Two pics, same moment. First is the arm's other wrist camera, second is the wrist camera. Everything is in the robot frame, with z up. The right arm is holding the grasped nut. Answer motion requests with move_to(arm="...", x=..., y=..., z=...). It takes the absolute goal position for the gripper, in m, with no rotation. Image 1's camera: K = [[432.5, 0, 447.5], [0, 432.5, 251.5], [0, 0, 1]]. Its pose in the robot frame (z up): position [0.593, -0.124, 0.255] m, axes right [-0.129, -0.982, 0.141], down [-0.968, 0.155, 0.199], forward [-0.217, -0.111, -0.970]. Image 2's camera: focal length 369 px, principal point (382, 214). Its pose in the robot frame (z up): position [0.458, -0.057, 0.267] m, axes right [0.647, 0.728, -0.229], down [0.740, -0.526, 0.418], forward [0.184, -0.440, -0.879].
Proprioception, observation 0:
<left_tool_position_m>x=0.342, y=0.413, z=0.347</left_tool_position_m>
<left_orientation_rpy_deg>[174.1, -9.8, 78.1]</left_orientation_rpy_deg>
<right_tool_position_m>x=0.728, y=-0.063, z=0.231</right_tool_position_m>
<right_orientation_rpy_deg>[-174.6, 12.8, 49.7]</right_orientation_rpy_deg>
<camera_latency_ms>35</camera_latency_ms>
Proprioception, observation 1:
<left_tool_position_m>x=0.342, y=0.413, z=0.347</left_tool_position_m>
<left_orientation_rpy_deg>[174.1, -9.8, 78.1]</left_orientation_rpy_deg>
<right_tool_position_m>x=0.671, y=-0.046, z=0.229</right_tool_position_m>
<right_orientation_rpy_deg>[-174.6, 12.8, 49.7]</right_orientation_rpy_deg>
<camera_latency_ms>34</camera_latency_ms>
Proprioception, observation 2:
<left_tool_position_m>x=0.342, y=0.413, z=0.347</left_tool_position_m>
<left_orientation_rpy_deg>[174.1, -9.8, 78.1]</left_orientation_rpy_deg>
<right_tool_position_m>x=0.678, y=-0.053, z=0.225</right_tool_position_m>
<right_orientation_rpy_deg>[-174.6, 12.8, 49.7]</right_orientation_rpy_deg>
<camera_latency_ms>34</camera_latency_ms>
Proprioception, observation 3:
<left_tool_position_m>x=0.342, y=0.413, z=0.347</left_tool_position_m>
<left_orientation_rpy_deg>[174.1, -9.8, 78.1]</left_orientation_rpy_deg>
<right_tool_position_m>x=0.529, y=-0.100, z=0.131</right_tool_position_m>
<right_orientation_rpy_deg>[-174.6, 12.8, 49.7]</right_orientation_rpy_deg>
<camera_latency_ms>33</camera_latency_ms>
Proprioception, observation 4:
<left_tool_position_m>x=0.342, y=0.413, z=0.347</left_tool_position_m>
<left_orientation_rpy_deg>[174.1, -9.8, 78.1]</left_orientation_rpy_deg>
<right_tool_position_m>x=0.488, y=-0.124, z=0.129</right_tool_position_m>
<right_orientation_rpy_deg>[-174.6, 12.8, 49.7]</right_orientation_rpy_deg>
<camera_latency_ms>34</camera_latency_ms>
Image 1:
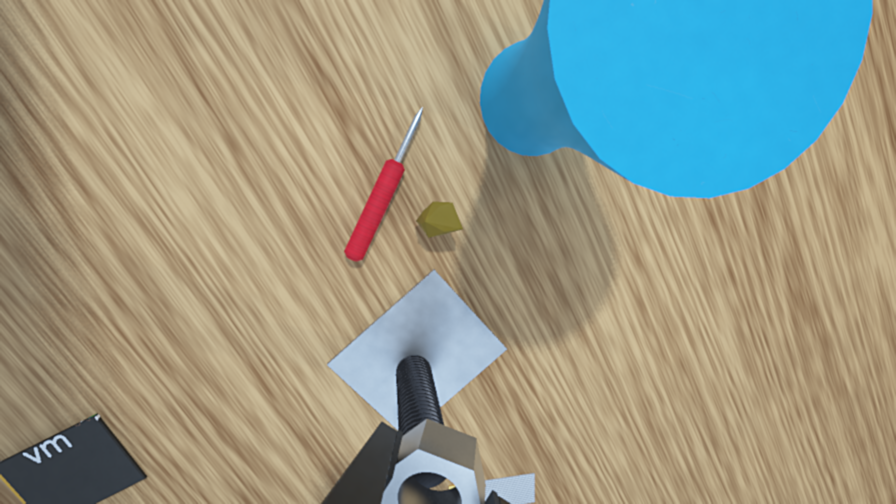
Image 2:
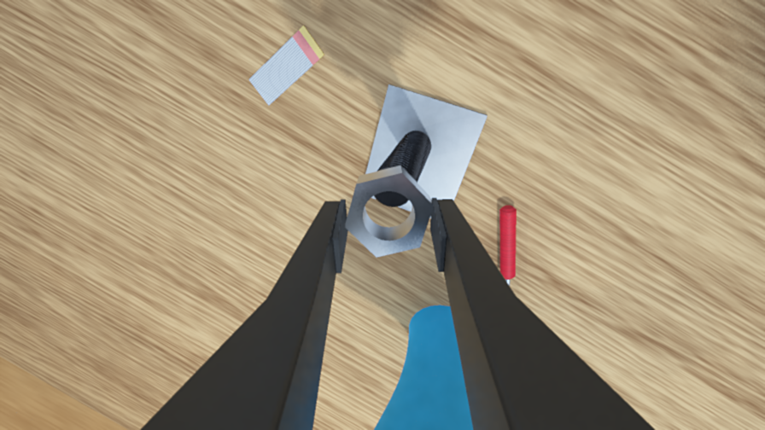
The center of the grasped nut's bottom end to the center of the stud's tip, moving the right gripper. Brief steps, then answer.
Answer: Now at x=0.488, y=-0.124, z=0.129
Move by x=-0.004, y=0.004, z=-0.005
x: 0.488 - 0.004 = 0.484
y: -0.124 + 0.004 = -0.120
z: 0.129 - 0.005 = 0.124
Final answer: move_to(arm="right", x=0.484, y=-0.120, z=0.124)
